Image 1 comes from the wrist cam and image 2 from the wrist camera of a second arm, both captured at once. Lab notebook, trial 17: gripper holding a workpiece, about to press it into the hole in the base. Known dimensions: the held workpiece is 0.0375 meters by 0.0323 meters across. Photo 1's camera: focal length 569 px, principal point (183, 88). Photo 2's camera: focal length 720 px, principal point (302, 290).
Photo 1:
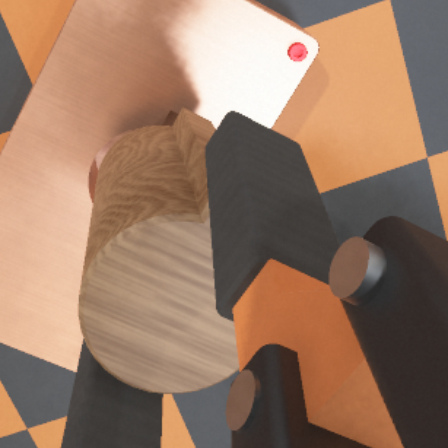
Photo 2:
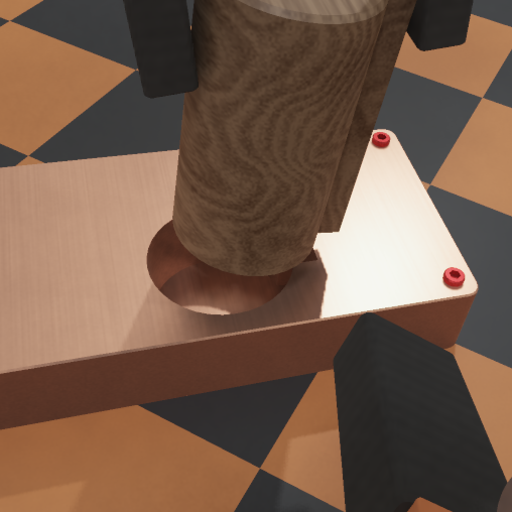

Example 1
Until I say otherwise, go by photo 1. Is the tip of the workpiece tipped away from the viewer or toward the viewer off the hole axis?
away
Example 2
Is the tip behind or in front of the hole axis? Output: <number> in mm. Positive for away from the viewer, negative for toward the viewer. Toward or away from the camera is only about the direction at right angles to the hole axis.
-4.7
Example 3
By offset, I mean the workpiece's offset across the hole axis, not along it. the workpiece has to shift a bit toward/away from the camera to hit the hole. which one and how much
away, 4.7 mm
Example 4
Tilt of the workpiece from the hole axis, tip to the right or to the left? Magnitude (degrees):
2.9° left
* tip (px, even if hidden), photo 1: (158, 183)
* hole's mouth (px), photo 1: (149, 184)
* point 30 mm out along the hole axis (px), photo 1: (147, 242)
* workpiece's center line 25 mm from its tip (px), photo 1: (164, 222)
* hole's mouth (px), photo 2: (220, 257)
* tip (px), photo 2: (244, 226)
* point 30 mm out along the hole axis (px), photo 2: (221, 156)
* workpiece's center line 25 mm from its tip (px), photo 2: (263, 135)
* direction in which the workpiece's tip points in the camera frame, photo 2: [-0.20, 0.66, 0.72]
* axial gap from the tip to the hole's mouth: 9.3 mm
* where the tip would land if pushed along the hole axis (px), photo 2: (243, 254)
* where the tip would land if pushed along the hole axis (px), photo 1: (158, 168)
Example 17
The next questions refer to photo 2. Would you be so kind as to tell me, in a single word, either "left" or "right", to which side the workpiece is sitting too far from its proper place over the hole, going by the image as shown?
right
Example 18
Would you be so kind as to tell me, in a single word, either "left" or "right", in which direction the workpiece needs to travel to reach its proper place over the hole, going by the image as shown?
left
